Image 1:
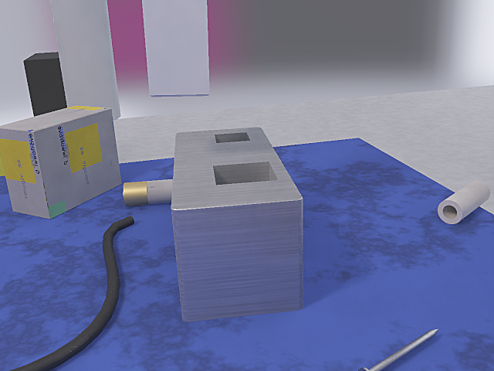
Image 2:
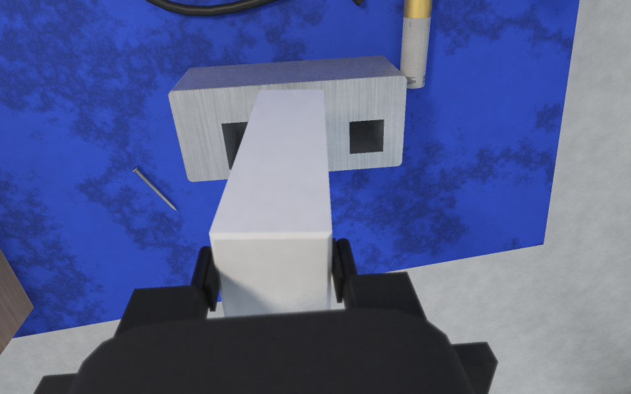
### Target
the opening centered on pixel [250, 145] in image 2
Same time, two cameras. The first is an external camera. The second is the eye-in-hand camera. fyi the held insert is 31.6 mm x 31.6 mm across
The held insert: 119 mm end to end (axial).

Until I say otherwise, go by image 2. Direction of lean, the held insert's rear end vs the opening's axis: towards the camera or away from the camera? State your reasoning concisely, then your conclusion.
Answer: If it were straight, the held insert would be seen about 19° from end-on
It's seen about 22° from end-on
Its rear end leans 22 - 19 = 3° away from the camera, so its leading end points towards the camera
Answer: Away
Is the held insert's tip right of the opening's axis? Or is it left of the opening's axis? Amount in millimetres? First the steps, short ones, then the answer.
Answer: Leading end at [292, 118], opening at [250, 145]
Gap along the axis ≈ 41.5 mm
Pushed straight in, it lands at [291, 95]
Its miss has a component of 37.2 px right
Scale that way ≈ 1.62 px/mm
Offset = 37.2 / 1.62 = 23.0 mm
Answer: 23.0 mm right
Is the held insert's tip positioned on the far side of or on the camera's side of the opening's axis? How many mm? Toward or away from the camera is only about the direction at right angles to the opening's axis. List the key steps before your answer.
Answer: Image 2: leading end at [292, 118], opening at [250, 145]
Image 1: leading end at [181, 89], opening at [244, 172]
Let g be the gap along the axis, d the offset away from image 2's camera, and s the offset to the right in image 2
s ≈ 23.0 mm
In image 2 it looks -17.5 mm out along the axis: 0.4 g + 0.91 d - 0.1 s = -17.5
In image 1 it looks 47.6 mm out along the axis: 0.95 g - 0.03 d + 0.32 s = 47.6
Solving: g = 41.3 mm, d = -34.8 mm
Answer: 34.8 mm to the camera's side
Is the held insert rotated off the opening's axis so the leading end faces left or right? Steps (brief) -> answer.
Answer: Leading end at [292, 118]
50 mm back along its center line: [287, 163]
If it were straight, that would be at [295, 159]
The difference has a component of 7.5 px left
At about 2.4 px/mm, that's 7.5 / 2.4 = 3.1 mm
Its rear end leans asin(3.1 / 50) = 4° that way, so its leading end points right
Answer: Right
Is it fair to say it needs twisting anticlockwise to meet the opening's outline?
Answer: Yes
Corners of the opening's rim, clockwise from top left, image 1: [212, 165], [268, 161], [278, 180], [216, 185]
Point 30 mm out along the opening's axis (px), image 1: [241, 117]
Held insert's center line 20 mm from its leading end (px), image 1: [179, 53]
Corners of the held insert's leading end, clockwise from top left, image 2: [262, 91], [320, 91], [320, 144], [266, 144]
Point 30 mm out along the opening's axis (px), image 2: [247, 165]
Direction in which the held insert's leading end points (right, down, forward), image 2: [-0.01, -0.53, 0.85]
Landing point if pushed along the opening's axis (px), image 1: [187, 161]
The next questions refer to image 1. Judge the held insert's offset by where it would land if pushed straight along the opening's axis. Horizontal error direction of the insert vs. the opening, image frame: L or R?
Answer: L
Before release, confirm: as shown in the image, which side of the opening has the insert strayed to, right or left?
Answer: Left
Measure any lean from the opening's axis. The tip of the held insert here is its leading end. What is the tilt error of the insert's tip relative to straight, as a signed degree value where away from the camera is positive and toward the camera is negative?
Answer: +4°
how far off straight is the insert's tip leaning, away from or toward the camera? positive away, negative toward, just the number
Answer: +4°
